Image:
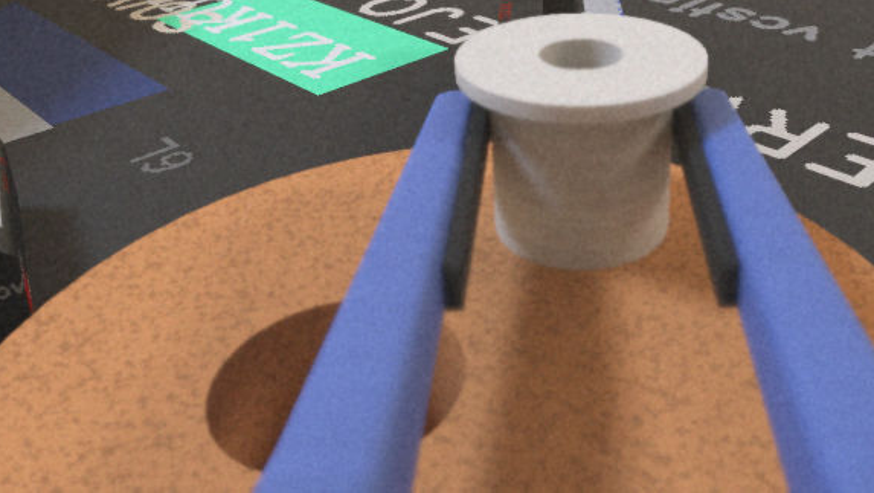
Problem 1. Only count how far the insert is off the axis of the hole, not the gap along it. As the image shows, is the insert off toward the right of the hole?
Yes
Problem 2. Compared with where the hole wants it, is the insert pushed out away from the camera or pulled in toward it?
Pushed out
